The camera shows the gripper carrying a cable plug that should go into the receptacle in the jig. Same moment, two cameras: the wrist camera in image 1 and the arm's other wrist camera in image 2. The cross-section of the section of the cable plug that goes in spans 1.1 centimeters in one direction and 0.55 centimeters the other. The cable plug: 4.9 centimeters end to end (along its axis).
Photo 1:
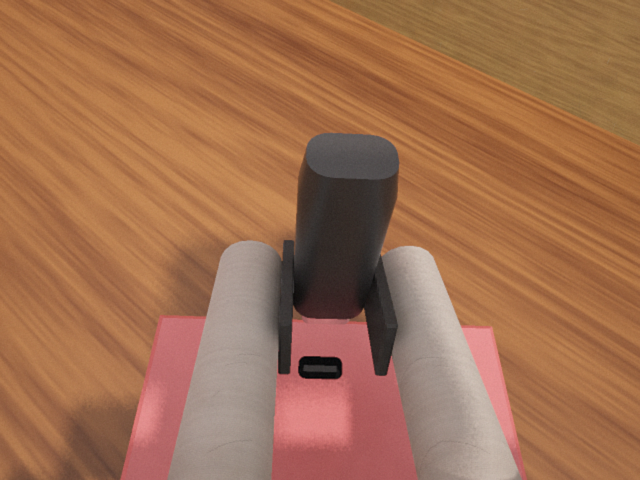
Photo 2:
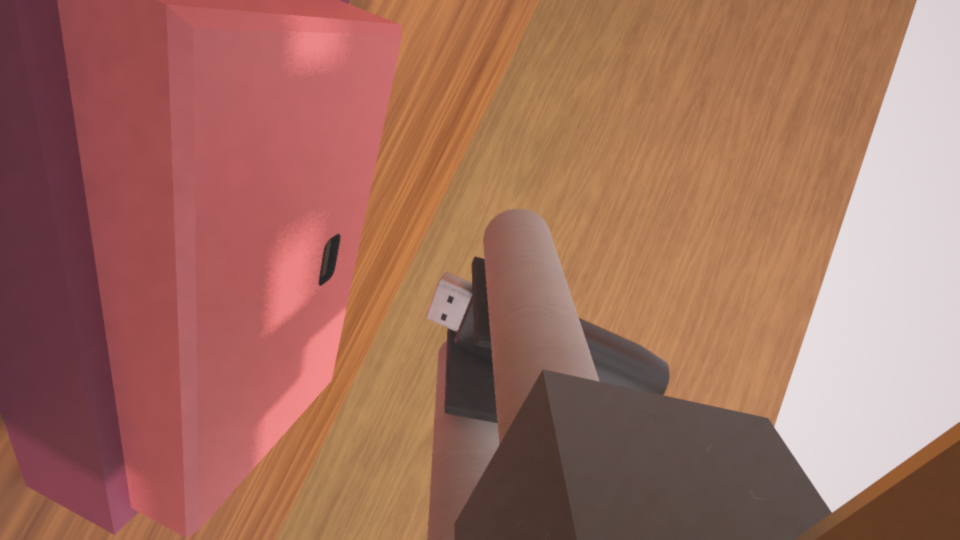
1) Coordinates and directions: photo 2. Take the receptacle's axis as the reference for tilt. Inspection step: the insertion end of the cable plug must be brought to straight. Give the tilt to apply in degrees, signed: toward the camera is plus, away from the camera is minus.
-2°
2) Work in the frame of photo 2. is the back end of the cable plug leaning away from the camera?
yes
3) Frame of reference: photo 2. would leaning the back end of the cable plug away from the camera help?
no
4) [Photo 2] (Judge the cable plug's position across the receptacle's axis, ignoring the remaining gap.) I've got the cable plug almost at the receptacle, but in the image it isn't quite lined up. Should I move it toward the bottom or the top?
bottom
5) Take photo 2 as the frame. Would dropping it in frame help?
Yes
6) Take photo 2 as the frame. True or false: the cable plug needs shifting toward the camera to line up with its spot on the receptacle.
True
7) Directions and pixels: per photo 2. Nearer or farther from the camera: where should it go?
nearer
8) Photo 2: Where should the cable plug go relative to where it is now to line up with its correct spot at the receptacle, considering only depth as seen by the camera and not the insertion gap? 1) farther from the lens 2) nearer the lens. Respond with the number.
2
